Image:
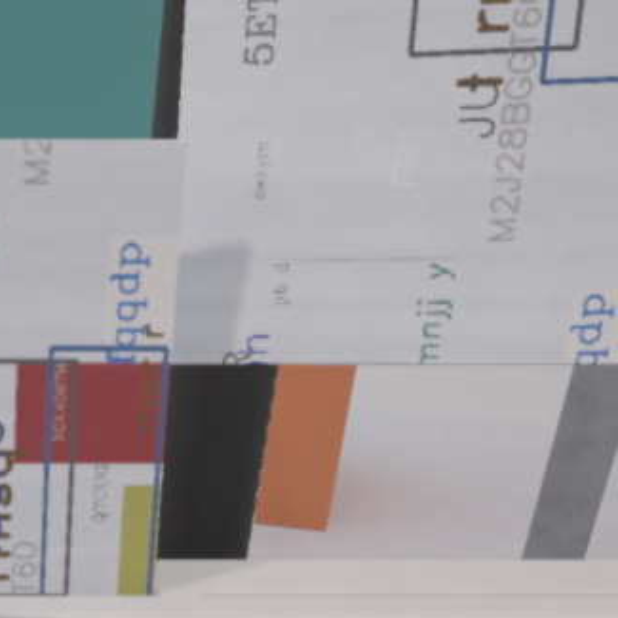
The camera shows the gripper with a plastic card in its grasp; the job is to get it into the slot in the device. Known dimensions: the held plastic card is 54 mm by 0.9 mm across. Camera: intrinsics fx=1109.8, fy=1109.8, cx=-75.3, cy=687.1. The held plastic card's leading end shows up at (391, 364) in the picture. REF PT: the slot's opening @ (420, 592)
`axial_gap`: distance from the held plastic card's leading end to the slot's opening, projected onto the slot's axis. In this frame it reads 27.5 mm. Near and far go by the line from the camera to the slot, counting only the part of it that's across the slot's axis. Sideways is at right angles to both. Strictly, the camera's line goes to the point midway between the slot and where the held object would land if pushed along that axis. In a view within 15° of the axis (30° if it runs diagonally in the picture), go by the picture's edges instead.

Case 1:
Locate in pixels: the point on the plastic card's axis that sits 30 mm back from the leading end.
(418, 94)
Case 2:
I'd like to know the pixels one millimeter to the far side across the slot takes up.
1.9
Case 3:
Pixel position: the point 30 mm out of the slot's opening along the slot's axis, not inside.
(459, 344)
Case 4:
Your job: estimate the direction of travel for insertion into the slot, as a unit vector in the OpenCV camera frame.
[0.00, 0.94, 0.35]
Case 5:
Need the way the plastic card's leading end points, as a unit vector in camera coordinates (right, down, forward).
[-0.01, 0.98, 0.22]
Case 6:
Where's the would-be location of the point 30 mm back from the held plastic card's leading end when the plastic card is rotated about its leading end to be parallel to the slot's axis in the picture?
(430, 86)
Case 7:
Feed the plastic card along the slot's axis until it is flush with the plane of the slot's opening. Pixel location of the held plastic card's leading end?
(360, 583)
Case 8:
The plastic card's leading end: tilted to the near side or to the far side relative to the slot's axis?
near side
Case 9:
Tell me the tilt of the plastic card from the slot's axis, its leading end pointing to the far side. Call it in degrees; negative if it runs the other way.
-7.3
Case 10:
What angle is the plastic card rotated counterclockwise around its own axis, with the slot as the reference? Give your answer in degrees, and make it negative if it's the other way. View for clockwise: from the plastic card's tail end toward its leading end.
-10.5
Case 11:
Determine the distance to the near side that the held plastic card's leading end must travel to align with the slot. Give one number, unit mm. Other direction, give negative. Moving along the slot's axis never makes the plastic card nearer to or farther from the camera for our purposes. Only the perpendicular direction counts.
1.7
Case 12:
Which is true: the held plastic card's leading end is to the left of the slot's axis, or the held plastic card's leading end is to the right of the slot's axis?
left
